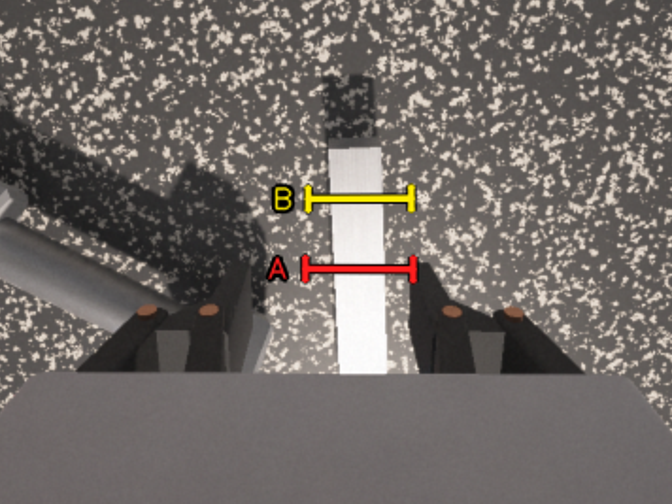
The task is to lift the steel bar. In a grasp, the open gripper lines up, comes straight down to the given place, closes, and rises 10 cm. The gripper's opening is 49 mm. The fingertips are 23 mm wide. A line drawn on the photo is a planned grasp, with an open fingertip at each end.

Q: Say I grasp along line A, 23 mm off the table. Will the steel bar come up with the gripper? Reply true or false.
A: false
